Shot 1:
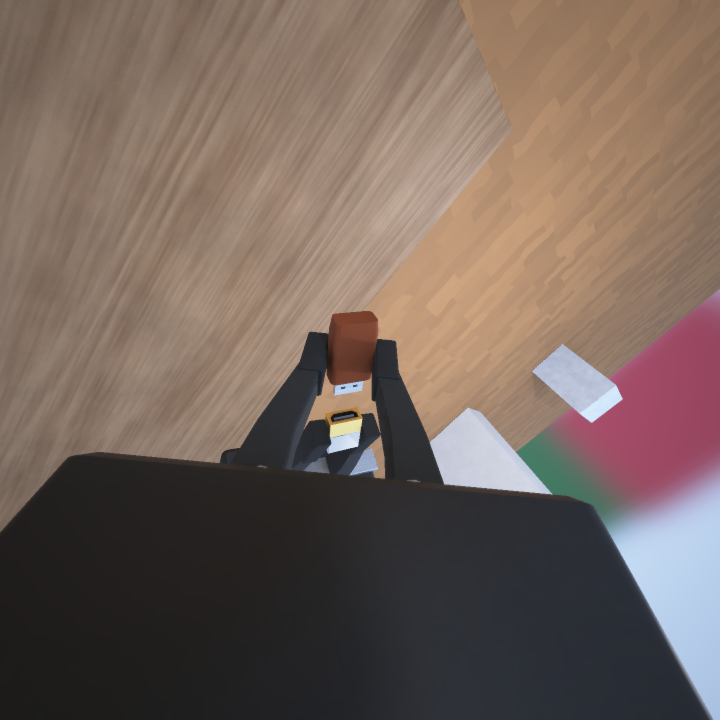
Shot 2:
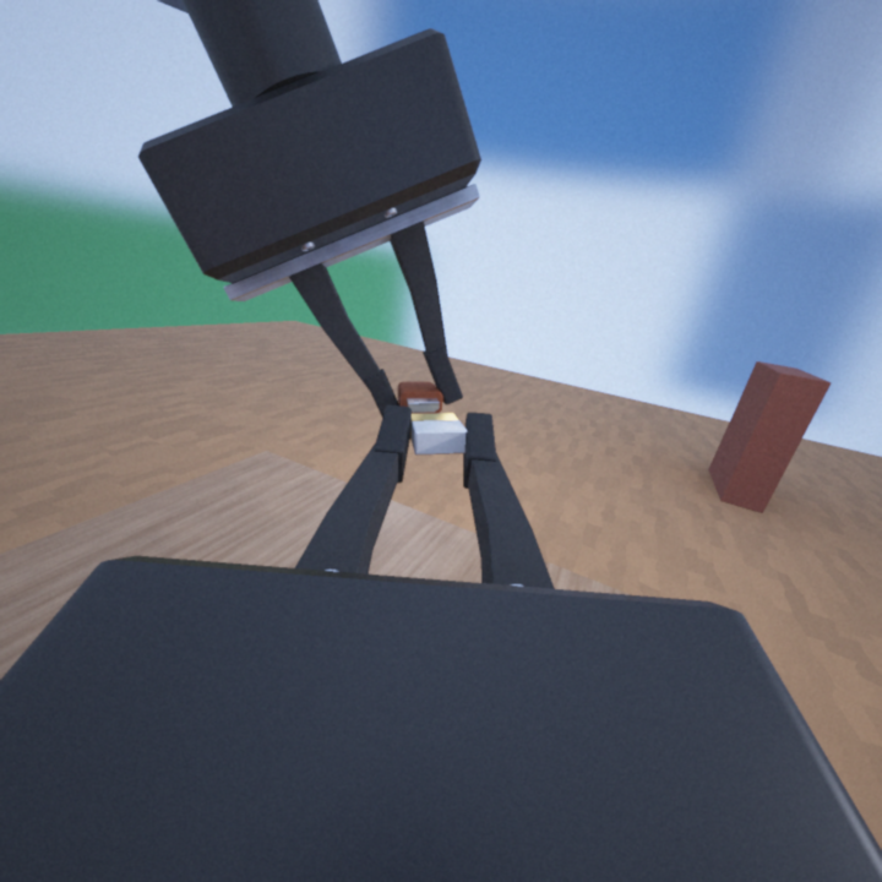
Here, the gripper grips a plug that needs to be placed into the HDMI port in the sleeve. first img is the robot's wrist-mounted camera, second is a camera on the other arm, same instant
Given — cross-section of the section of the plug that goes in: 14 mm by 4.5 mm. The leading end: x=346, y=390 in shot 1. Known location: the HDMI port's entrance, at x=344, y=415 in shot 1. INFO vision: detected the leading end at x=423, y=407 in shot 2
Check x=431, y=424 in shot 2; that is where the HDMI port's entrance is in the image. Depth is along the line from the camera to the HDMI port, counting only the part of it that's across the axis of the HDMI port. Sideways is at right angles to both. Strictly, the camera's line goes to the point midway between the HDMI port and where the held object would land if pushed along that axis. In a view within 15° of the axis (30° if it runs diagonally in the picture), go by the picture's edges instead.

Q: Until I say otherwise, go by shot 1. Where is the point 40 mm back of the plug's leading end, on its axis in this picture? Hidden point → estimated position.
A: x=354, y=319

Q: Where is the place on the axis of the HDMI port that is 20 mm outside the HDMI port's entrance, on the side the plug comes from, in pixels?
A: x=347, y=388

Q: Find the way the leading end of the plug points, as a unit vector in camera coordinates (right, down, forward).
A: [-0.11, 0.79, 0.60]

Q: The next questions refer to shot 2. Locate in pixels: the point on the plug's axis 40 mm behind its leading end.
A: x=415, y=390

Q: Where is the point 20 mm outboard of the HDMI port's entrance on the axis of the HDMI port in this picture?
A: x=425, y=412

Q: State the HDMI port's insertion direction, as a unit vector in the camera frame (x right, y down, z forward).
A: [0.16, 0.31, -0.94]

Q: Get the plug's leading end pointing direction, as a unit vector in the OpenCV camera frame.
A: [0.15, 0.31, -0.94]

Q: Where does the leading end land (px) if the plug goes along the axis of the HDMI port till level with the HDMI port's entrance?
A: x=429, y=419

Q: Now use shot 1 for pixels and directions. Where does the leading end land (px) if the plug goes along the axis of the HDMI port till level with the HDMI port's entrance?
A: x=343, y=419

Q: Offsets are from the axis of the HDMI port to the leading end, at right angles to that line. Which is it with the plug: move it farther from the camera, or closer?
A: Move it farther from the camera, 2.3 mm.

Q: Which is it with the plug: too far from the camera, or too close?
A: Too close to the camera, 2.3 mm.

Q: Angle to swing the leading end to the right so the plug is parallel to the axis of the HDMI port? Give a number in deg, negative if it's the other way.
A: 0

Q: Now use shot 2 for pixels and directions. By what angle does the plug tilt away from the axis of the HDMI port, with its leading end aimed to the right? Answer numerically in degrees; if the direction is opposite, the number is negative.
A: 0

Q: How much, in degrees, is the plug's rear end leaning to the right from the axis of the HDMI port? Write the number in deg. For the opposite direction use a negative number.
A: 0
